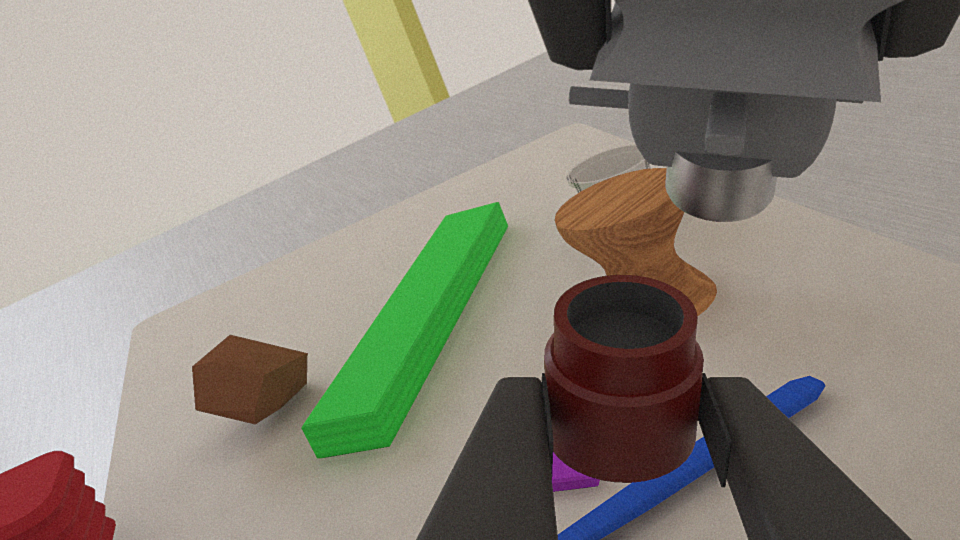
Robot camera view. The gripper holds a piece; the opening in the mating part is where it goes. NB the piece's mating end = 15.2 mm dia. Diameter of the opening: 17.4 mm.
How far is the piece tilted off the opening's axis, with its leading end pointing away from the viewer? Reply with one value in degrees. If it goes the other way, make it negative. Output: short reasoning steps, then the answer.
Leading end at (719, 190)
20 mm back along its center line: (734, 65)
If it were straight, that would be at (732, 56)
The difference has a component of 8.1 px toward the viewer
At about 2.82 px/mm, that's 8.1 / 2.82 = 2.9 mm
Its rear end leans asin(2.9 / 20) = 8° that way, so its leading end points away from the viewer
Final answer: 8

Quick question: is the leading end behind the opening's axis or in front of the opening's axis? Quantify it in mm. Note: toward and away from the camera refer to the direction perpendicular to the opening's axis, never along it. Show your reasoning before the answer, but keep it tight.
Leading end at (719, 190), opening at (625, 313)
Gap along the axis ≈ 18.4 mm
Pushed straight in, it lands at (708, 296)
Its miss has a component of 23.1 px away from the viewer
Scale that way ≈ 3.76 px/mm
Offset = 23.1 / 3.76 = 6.1 mm
Final answer: Behind, 6.1 mm

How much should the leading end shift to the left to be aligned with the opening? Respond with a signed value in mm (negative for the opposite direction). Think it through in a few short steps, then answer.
Leading end at (719, 190), opening at (625, 313)
Gap along the axis ≈ 18.4 mm
Pushed straight in, it lands at (708, 296)
Its miss has a component of 81.9 px to the right
Scale that way ≈ 6.71 px/mm
Offset = 81.9 / 6.71 = 12.2 mm
Final answer: 12.2
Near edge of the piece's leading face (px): (718, 221)
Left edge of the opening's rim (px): (567, 309)
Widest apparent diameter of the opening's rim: 117 px
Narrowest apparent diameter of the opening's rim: 67 px
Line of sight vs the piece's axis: 54 deg
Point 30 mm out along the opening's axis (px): (633, 130)
